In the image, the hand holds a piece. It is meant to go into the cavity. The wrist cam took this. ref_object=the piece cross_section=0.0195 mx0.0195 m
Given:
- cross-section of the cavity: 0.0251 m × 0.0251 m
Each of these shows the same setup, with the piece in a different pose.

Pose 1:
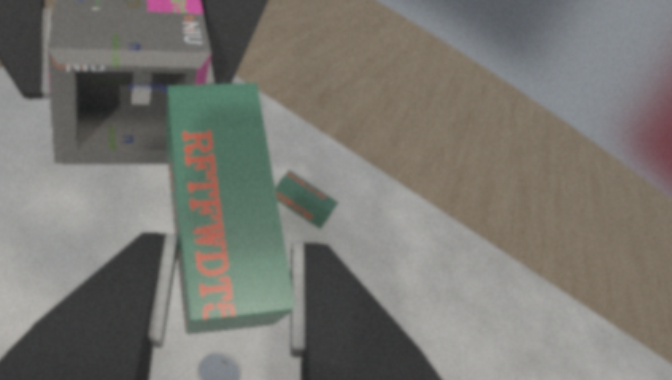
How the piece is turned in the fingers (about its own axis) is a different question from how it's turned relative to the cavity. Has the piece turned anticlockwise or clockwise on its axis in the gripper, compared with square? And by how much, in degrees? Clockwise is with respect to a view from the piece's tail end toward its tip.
Clockwise, 8°
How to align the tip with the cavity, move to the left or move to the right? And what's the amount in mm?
Left, 19 mm
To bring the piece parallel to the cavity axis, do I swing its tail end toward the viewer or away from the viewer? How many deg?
Toward, 18°
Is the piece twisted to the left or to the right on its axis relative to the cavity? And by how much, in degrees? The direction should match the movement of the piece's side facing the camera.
Left, 5°
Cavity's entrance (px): [128, 113]
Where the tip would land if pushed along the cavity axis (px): [206, 97]

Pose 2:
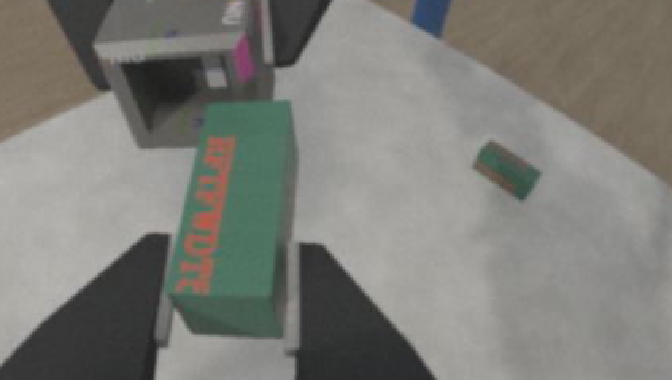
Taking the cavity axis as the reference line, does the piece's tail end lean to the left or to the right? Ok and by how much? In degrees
Left, 1°
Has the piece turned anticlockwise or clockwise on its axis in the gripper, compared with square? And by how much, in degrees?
Anticlockwise, 11°
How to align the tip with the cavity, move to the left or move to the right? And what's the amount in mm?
Left, 19 mm
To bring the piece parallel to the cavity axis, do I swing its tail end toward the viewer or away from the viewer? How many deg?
Away, 1°
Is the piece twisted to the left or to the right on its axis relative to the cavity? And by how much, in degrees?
0°
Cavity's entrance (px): [182, 98]
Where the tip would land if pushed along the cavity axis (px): [256, 123]

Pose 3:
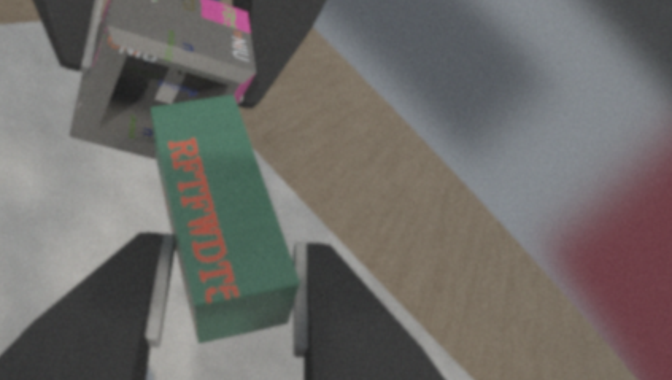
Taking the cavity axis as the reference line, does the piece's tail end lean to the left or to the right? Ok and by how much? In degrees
Right, 11°
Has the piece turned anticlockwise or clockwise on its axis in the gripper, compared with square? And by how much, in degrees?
Clockwise, 1°
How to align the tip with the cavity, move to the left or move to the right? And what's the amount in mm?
Left, 8 mm
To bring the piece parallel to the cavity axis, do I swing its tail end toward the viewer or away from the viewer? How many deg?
Toward, 3°
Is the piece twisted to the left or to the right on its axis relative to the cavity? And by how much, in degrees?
Left, 23°
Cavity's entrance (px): [161, 107]
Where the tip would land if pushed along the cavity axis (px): [192, 117]

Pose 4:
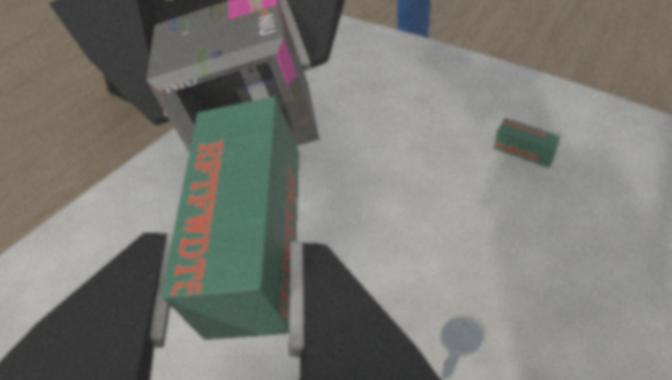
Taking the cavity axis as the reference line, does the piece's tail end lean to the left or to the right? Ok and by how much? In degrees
Left, 8°
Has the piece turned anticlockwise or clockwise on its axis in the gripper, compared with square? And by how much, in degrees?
Anticlockwise, 22°
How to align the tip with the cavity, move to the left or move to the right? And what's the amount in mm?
Left, 3 mm
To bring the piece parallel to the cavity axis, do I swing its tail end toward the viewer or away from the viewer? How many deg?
Toward, 2°
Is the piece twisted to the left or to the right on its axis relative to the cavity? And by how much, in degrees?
Left, 1°
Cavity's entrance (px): [237, 111]
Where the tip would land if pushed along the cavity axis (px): [247, 102]

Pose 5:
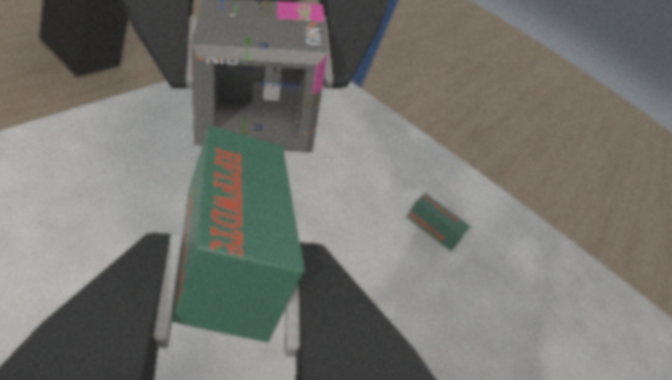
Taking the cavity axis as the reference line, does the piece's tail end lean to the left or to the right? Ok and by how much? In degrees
Right, 3°
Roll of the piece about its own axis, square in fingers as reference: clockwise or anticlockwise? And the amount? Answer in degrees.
Clockwise, 15°
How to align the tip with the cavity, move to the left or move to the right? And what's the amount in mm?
Right, 5 mm
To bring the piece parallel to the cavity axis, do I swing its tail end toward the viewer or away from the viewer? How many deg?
Away, 17°
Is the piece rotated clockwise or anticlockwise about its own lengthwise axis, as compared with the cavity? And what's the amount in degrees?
Clockwise, 15°
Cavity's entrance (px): [257, 102]
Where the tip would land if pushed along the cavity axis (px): [240, 112]

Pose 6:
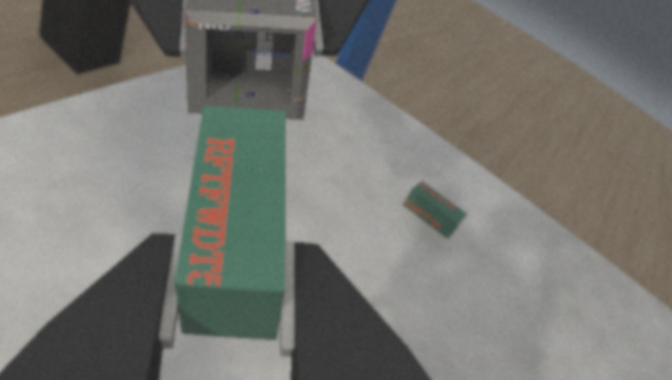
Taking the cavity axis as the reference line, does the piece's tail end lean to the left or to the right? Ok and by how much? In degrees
0°
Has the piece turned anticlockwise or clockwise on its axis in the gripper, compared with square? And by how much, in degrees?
0°
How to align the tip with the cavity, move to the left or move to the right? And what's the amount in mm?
0 mm
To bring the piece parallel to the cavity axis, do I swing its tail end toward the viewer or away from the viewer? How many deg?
0°
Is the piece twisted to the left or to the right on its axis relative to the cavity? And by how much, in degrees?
0°
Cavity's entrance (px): [249, 68]
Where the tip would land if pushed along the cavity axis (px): [249, 68]

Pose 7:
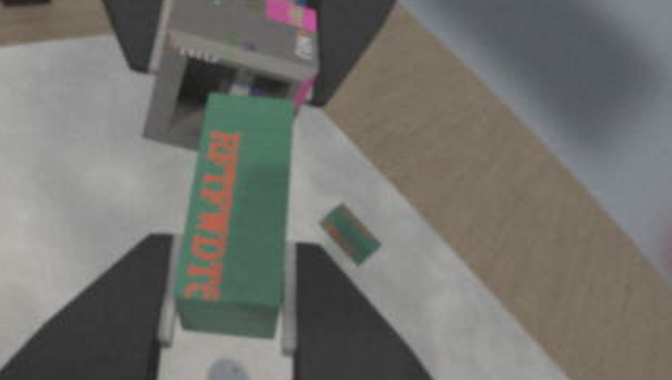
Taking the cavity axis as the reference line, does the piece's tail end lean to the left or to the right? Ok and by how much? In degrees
Left, 1°
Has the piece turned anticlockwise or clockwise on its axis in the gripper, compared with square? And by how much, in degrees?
0°
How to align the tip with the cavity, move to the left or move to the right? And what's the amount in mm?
Left, 6 mm
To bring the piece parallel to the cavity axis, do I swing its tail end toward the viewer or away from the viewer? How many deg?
Toward, 7°
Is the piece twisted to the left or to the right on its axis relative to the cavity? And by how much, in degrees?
Left, 14°
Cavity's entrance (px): [226, 107]
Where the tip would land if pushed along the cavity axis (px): [252, 110]

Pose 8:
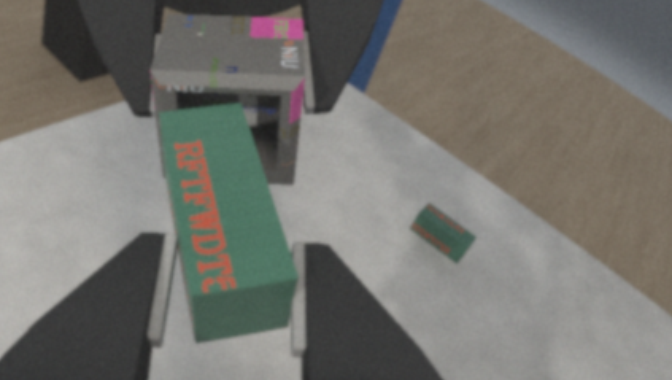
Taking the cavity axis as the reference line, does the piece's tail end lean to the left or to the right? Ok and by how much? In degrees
Right, 16°
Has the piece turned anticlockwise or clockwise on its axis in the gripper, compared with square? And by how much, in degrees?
0°
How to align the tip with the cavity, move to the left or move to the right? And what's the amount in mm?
Right, 7 mm
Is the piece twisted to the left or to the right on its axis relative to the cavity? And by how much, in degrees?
Right, 1°
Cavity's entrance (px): [228, 132]
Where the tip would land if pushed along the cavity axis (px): [202, 129]
